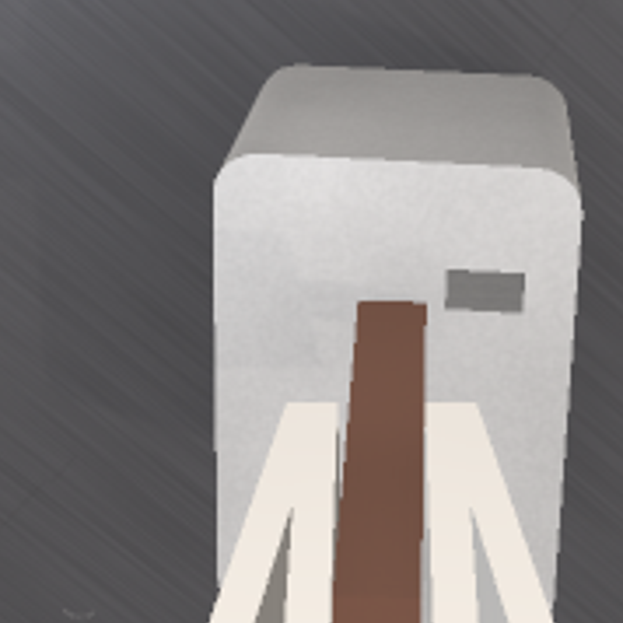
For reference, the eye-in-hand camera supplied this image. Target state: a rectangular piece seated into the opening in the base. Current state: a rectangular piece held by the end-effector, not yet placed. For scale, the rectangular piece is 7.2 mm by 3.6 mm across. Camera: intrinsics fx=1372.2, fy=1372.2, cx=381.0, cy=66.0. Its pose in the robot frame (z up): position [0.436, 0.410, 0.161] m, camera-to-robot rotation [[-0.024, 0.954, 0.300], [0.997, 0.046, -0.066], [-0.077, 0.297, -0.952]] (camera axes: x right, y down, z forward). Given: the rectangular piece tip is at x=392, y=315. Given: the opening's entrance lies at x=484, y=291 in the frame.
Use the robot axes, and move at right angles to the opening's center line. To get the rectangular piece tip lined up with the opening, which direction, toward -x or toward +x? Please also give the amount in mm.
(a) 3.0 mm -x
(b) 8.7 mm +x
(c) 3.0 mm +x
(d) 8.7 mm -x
a
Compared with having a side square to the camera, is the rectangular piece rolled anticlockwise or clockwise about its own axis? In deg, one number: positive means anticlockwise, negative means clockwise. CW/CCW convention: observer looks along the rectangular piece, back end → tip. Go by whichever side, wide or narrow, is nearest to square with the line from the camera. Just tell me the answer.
2
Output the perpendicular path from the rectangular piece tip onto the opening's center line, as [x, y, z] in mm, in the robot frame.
[-3.0, 9.6, 0.0]
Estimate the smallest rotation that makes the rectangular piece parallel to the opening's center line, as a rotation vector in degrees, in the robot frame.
[2, -10, 0]
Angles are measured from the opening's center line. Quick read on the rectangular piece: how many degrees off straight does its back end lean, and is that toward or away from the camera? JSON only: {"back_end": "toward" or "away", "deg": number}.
{"back_end": "away", "deg": 10}
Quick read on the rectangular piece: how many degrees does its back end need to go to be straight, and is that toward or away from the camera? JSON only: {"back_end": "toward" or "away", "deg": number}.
{"back_end": "toward", "deg": 10}
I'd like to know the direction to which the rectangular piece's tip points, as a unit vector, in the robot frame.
[-0.18, -0.04, -0.98]
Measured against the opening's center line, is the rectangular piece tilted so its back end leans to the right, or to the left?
Right
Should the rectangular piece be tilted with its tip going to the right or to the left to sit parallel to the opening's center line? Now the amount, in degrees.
Right, 3°
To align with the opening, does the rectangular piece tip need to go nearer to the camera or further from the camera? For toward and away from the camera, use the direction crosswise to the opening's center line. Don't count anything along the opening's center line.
Nearer
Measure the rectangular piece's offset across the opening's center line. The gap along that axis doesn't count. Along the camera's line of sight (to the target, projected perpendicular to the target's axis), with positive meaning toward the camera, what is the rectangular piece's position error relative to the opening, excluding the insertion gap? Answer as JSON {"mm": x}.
{"mm": -3.4}
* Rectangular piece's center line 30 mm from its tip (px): x=380, y=533
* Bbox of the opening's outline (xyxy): [444, 269, 525, 313]
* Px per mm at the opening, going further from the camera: 8.7
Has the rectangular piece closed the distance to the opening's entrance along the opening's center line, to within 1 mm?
Yes
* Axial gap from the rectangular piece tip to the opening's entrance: 0.7 mm
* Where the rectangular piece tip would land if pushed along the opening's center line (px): x=392, y=311
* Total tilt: 11°
